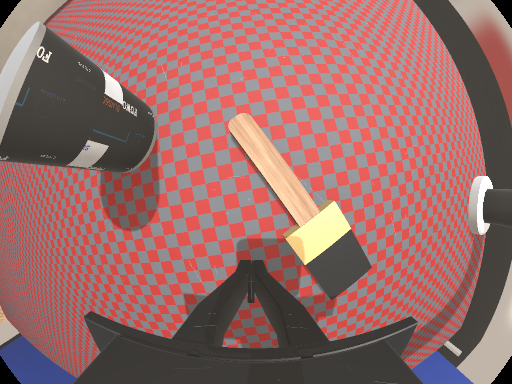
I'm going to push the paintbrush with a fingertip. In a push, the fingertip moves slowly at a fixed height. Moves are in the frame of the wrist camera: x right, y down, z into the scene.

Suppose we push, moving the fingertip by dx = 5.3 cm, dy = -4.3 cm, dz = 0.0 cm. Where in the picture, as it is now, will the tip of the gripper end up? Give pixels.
[322, 213]

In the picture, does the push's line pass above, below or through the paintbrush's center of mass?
Through it

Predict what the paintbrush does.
It slides along with almost no turn.
